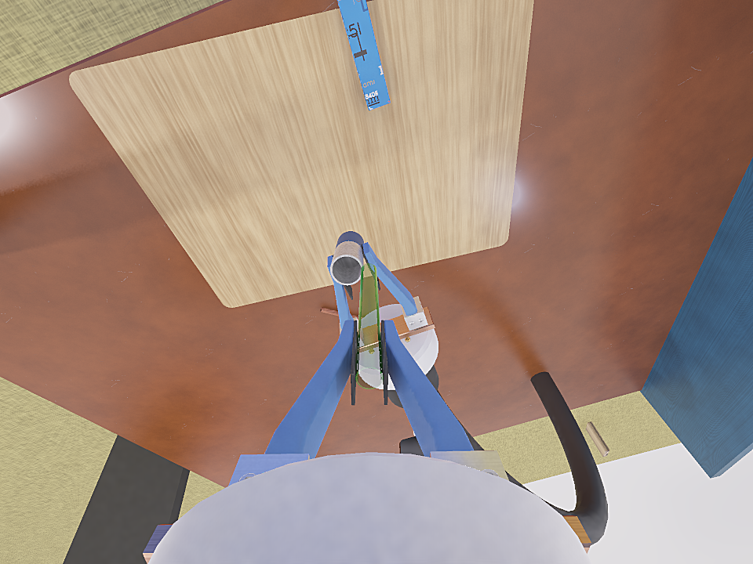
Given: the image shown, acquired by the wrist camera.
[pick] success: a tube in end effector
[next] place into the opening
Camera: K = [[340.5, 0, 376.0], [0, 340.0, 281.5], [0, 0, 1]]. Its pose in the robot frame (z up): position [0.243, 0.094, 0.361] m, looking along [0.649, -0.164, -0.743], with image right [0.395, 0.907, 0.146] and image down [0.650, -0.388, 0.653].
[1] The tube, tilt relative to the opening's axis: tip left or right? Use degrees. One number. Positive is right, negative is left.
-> 0
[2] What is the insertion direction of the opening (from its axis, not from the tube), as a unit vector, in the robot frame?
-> [0.32, -0.01, -0.95]
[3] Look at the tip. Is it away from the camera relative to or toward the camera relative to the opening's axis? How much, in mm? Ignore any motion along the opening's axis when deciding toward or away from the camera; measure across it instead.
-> toward, 1.7 mm
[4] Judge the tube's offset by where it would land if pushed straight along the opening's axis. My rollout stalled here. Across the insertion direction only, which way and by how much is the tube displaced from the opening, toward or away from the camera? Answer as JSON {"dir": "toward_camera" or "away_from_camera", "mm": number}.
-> {"dir": "toward_camera", "mm": 1.7}
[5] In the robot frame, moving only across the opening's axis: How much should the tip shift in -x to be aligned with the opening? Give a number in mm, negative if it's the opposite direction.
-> 5.8
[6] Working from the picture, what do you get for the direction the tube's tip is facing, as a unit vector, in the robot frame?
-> [0.32, -0.01, -0.95]
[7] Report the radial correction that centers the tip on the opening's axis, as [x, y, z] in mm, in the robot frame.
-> [-5.8, -13.8, -1.8]
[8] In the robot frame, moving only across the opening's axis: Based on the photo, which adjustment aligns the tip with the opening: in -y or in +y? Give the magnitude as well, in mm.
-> -y, 13.8 mm
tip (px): (368, 270)
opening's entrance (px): (346, 270)
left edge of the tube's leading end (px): (360, 269)
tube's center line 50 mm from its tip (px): (369, 304)
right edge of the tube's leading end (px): (376, 271)
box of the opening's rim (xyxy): [332, 256, 361, 283]
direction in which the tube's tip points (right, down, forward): [-0.02, -0.40, 0.91]
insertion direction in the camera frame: [-0.02, -0.40, 0.91]
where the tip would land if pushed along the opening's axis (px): (368, 269)
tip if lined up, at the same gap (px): (346, 271)
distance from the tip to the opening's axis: 15.1 mm
